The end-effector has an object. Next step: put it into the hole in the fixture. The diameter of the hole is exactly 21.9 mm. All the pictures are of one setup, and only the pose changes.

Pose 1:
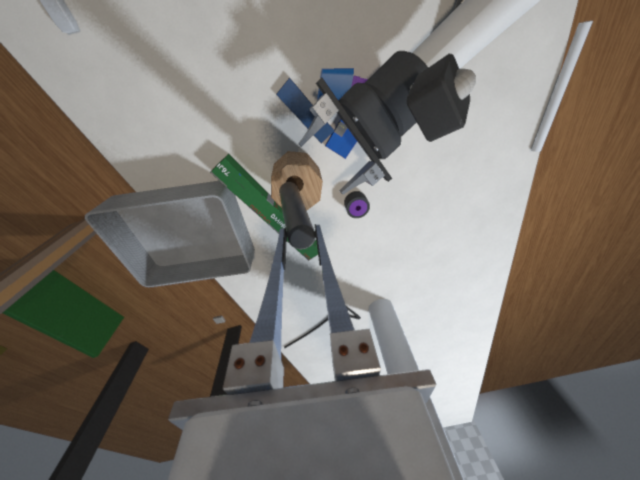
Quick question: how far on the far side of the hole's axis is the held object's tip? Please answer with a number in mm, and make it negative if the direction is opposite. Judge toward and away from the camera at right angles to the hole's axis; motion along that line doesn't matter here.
1
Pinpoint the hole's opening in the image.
[294, 184]
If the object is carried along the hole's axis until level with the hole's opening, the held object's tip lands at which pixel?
[288, 184]

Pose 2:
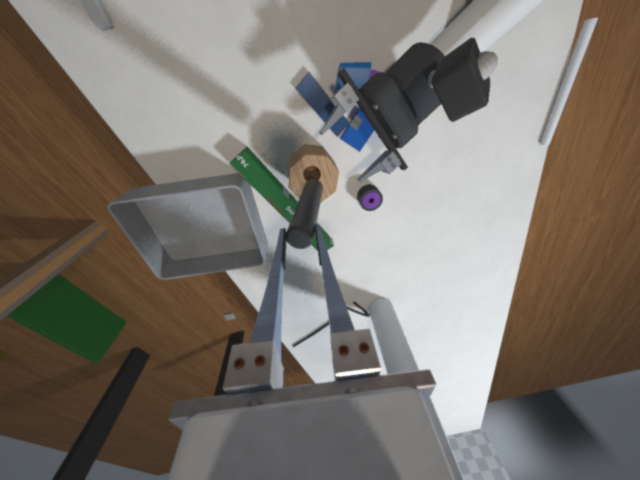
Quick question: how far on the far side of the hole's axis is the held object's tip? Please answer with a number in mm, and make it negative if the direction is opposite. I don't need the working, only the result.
5
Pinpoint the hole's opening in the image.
[312, 174]
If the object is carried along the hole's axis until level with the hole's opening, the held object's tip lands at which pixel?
[312, 178]
